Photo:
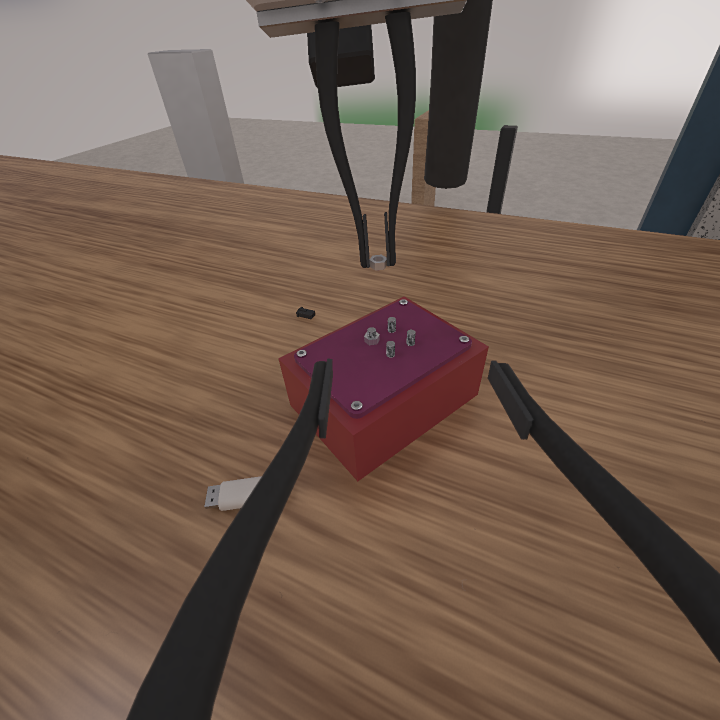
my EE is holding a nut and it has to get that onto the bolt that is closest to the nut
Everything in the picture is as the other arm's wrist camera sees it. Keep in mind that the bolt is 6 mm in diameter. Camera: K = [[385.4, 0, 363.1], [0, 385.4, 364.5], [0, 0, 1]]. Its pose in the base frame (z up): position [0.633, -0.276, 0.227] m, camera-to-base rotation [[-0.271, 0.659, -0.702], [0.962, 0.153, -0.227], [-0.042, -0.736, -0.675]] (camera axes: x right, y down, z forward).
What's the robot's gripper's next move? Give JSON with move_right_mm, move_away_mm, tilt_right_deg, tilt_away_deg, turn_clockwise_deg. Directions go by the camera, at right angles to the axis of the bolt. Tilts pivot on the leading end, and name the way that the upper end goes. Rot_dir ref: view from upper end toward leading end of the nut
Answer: {"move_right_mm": -5.5, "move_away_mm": 0.0, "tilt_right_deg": -1, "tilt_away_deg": 1, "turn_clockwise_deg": 0}
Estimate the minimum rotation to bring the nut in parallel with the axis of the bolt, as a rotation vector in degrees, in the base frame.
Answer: [1, -1, 0]
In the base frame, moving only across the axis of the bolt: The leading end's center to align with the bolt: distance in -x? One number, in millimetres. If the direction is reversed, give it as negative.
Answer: -1.4
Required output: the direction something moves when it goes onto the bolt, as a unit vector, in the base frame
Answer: [0.00, 0.00, -1.00]
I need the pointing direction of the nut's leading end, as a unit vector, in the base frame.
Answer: [-0.02, -0.02, -1.00]
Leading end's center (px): (378, 266)
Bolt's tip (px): (371, 329)
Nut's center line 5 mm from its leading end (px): (378, 259)
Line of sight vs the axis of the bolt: 53 degrees
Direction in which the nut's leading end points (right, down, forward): [0.02, 0.72, 0.69]
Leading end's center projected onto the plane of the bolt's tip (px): (379, 329)
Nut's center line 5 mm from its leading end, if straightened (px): (378, 258)
